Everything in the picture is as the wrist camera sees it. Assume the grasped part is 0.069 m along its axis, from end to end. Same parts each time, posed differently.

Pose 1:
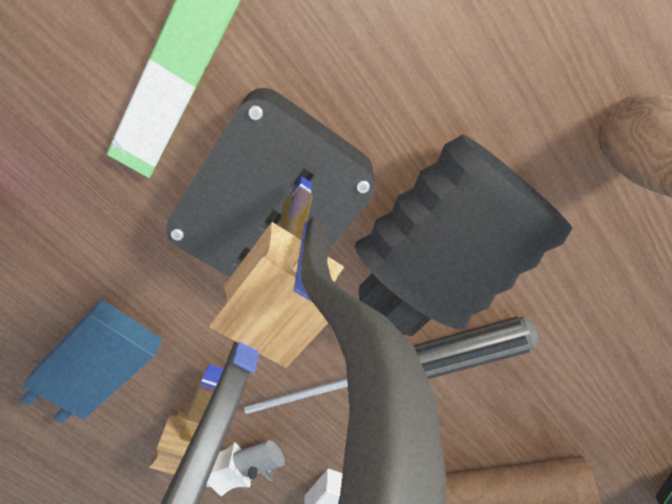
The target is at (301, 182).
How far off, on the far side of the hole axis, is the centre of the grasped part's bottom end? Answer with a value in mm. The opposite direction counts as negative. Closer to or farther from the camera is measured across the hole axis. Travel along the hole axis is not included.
0.0
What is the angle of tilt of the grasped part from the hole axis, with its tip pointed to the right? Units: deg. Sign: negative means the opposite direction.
0
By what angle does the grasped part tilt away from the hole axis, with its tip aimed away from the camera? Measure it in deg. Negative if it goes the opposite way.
0
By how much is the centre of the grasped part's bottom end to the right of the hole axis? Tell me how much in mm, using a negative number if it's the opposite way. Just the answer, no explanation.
0.0
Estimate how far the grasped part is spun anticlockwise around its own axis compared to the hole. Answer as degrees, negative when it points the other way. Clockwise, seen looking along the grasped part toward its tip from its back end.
0
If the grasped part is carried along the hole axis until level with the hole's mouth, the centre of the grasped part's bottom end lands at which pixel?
(301, 182)

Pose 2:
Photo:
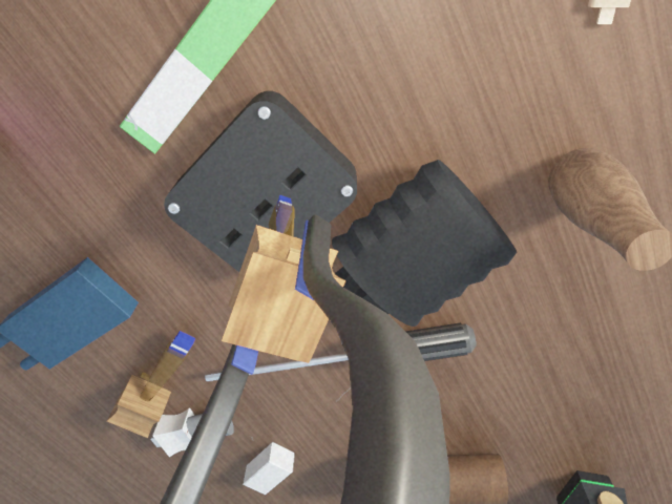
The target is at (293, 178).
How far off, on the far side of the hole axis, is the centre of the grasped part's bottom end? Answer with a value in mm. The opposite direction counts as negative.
-1.1
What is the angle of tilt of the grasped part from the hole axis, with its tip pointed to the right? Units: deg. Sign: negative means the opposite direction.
-5
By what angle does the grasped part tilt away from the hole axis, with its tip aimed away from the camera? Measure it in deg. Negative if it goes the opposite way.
9
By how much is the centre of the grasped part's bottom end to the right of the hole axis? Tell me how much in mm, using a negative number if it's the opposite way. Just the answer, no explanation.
-2.0
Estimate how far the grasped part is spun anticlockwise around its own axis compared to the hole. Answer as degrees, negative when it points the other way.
23
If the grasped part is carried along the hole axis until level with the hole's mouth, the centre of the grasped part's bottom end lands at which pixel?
(289, 175)

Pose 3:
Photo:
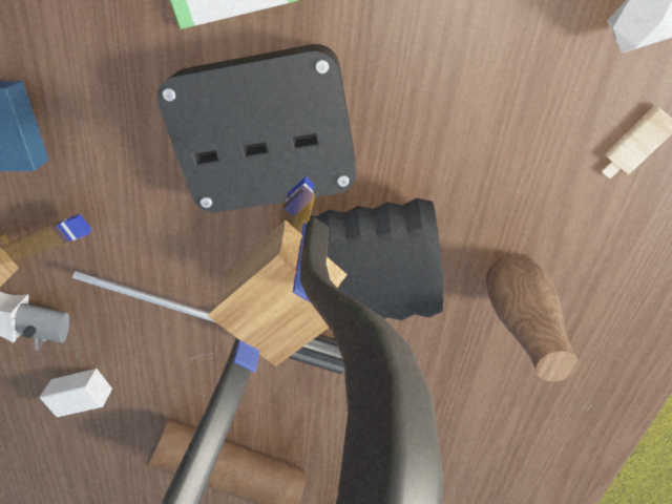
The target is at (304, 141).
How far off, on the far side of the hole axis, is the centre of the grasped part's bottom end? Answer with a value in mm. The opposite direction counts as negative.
6.4
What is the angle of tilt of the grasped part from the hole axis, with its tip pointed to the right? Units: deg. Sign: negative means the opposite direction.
0
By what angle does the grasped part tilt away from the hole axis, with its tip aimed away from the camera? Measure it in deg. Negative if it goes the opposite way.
0
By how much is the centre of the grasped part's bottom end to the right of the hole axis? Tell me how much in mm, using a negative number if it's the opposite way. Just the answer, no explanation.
2.0
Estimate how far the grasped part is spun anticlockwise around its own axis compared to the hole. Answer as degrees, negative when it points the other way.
34
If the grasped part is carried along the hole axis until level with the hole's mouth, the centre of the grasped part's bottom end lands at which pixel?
(306, 157)

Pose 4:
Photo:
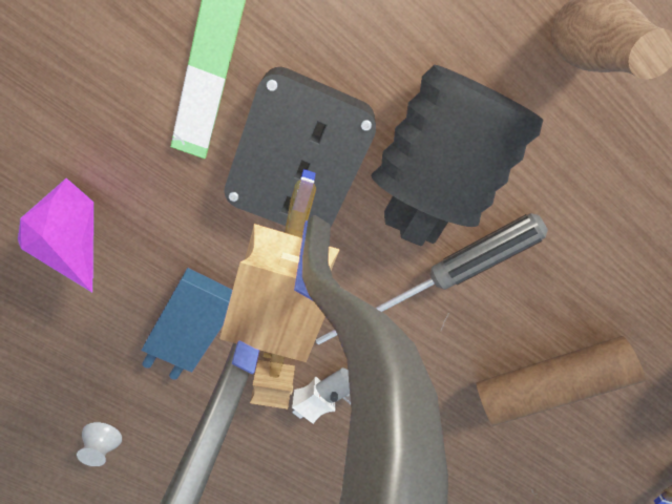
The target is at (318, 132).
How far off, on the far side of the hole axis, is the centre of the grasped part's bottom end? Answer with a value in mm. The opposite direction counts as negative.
-3.4
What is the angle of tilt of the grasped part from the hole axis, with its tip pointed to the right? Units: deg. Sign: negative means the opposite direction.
1
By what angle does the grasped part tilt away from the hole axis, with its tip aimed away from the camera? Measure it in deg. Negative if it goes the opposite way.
-2
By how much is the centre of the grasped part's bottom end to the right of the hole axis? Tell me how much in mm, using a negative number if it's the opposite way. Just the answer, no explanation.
-1.2
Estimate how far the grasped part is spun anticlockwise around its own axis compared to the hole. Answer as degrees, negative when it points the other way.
5
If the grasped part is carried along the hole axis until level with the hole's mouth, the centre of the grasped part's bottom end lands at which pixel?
(316, 125)

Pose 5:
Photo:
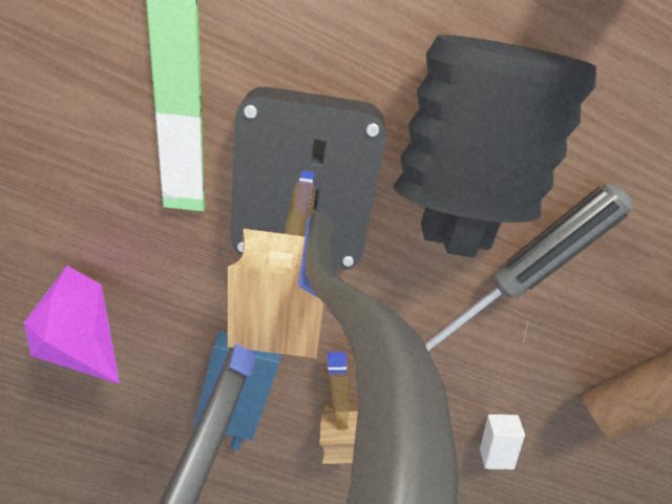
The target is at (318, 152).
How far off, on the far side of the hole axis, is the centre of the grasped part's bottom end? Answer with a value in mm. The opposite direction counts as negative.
3.5
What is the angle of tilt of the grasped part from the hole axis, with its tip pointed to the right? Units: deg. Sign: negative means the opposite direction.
2
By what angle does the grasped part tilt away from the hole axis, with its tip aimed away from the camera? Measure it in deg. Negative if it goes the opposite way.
-2
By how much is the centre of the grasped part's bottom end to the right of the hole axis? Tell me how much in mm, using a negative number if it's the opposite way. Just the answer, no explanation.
-2.2
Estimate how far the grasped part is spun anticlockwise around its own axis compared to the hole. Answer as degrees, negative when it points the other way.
1
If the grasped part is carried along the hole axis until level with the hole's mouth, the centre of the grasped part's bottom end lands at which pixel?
(311, 160)

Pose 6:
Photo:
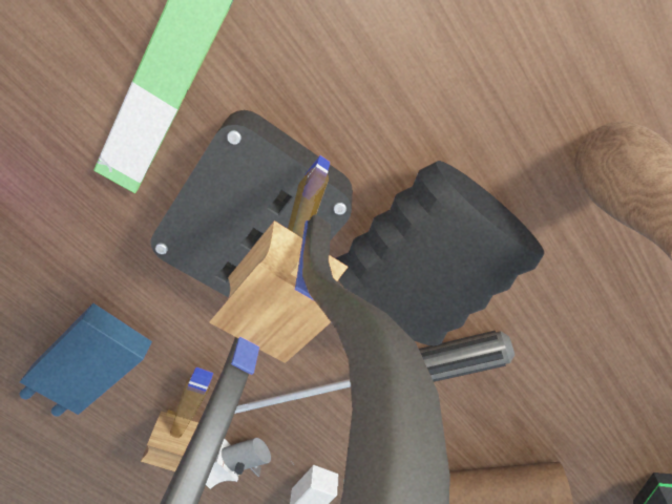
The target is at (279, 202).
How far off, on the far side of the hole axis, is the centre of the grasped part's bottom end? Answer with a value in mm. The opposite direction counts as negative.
-20.0
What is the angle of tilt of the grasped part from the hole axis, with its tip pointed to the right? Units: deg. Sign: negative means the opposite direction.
3
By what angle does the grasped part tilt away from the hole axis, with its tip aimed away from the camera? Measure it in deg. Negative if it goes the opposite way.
-6
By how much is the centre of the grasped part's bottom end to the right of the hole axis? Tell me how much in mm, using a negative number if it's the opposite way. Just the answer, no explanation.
9.6
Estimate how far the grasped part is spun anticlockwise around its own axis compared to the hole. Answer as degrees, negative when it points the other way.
0
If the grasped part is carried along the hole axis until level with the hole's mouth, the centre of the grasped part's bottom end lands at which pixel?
(319, 160)

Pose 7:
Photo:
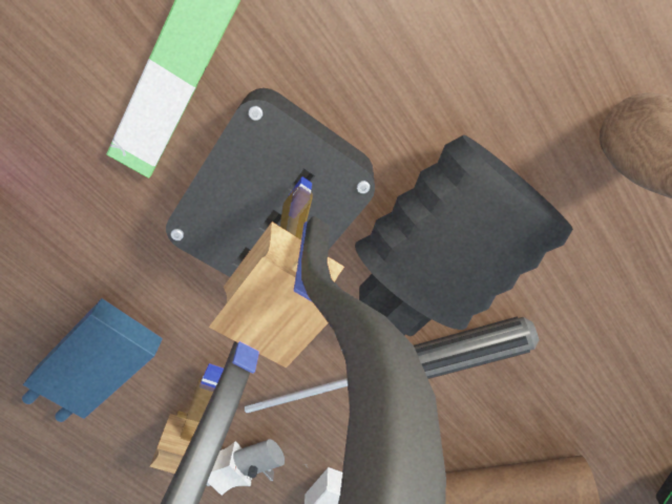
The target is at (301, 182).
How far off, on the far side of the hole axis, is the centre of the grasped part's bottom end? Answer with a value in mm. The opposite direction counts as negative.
0.0
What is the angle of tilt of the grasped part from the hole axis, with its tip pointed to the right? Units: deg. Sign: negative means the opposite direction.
0
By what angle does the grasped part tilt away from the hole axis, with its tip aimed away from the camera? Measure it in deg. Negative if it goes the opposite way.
0
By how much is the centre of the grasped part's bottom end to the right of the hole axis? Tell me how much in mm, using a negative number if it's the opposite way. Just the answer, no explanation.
0.0
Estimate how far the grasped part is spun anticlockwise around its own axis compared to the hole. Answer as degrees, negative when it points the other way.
0
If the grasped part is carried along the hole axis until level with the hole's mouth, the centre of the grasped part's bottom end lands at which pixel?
(301, 182)

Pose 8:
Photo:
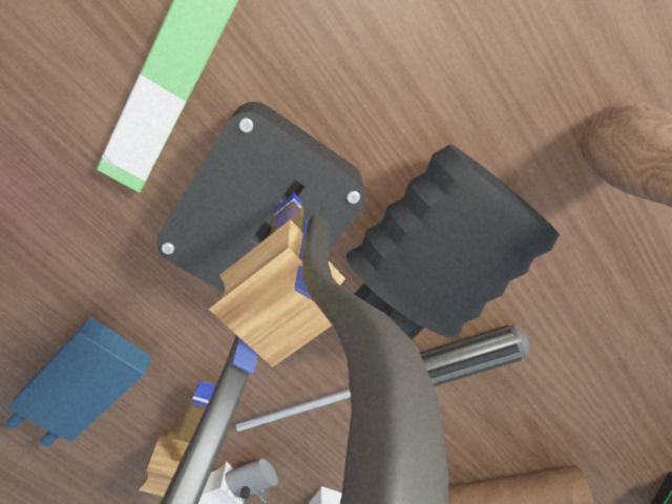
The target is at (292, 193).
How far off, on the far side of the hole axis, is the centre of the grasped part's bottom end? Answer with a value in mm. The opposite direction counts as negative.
2.0
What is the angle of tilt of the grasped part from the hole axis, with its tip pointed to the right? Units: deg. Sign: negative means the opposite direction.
-2
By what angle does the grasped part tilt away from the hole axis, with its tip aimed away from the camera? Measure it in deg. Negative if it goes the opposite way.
4
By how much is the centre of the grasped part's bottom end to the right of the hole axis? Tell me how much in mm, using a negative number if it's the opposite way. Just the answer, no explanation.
-0.8
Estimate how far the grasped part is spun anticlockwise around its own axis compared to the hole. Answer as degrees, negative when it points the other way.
-16
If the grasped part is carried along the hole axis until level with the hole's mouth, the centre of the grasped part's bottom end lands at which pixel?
(289, 198)
